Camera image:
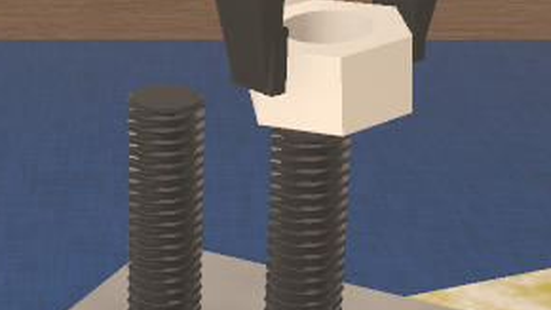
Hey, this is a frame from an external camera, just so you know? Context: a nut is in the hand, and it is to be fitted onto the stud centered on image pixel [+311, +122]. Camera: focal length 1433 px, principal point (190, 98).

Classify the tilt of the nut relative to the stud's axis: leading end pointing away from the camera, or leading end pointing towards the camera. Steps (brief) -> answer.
Leading end at (329, 102)
20 mm back along its center line: (327, 28)
If it were straight, that would be at (332, 26)
The difference has a component of 1.4 px towards the camera
At about 1.13 px/mm, that's 1.4 / 1.13 = 1.2 mm
Its top leans asin(1.2 / 20) = 3° that way, so its leading end points away from the camera
=> away

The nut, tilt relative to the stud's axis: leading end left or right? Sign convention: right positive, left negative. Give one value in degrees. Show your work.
Leading end at (329, 102)
20 mm back along its center line: (327, 28)
If it were straight, that would be at (332, 26)
The difference has a component of 5.5 px left
At about 4.02 px/mm, that's 5.5 / 4.02 = 1.4 mm
Its top leans asin(1.4 / 20) = 4° that way, so its leading end points right
=> +4

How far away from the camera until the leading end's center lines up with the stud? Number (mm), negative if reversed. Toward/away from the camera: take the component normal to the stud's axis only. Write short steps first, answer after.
Leading end at (329, 102), stud at (311, 122)
Gap along the axis ≈ 22.2 mm
Pushed straight on, it lands at (325, 182)
Its miss has a component of 59.0 px towards the camera
Scale that way ≈ 1.33 px/mm
Offset = 59.0 / 1.33 = 44.4 mm
=> +44.4

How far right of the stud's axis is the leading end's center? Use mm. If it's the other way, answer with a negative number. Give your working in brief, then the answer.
Leading end at (329, 102), stud at (311, 122)
Gap along the axis ≈ 22.2 mm
Pushed straight on, it lands at (325, 182)
Its miss has a component of 16.3 px right
Scale that way ≈ 3.66 px/mm
Offset = 16.3 / 3.66 = 4.5 mm
=> +4.5
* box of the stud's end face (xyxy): [274, 110, 349, 136]
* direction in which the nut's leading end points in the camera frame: [0.06, 0.92, 0.38]
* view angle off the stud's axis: 70 degrees
